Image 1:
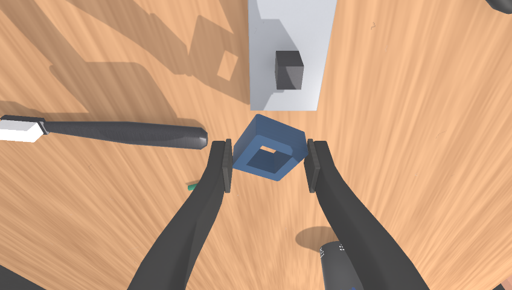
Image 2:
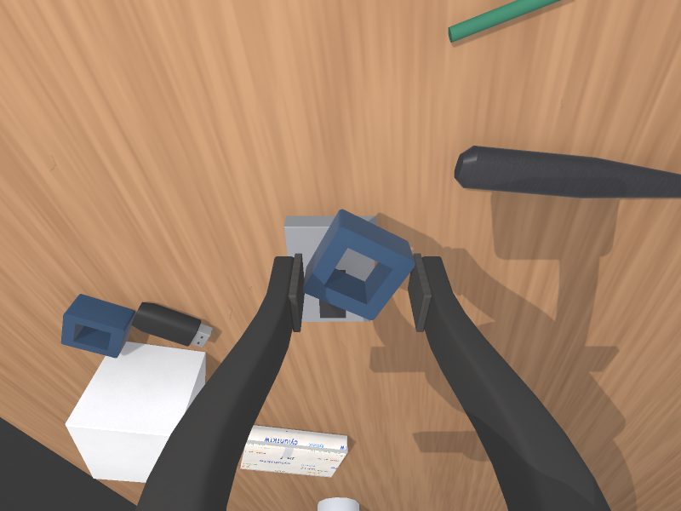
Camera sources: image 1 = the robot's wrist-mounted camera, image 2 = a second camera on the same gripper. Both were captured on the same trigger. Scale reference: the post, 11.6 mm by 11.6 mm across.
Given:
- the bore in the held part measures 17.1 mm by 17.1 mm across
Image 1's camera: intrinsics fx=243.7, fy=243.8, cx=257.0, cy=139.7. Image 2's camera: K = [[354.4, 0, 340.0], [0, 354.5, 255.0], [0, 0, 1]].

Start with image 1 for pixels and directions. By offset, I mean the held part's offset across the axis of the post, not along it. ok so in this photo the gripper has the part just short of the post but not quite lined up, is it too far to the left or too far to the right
too far to the left
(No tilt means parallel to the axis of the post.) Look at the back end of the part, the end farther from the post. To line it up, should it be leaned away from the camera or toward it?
Toward it
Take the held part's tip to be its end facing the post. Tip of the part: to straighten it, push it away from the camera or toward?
Away
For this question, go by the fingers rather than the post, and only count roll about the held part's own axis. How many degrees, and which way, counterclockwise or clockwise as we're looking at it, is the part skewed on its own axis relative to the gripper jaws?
28.1 degrees clockwise
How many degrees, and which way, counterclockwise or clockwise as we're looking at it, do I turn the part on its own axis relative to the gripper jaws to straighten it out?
28.1 degrees counterclockwise
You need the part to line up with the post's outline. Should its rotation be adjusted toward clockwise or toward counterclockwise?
It should be adjusted toward counterclockwise.
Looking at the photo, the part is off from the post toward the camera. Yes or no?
No
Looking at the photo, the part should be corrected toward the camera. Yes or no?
Yes
